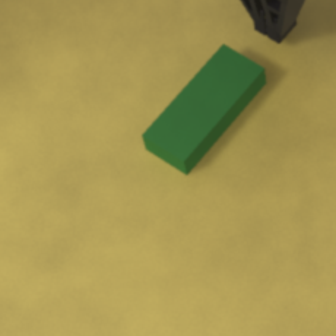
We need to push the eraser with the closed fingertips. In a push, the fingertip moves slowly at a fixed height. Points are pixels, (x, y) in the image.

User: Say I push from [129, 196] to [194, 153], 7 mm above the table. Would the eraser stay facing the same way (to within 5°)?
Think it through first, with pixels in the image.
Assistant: In the image, it goes mostly right.
The center of mass is at [205, 108].
The push's line passes below the center of mass.
Pushing right, below the center of mass, turns it counterclockwise.
Answer: No
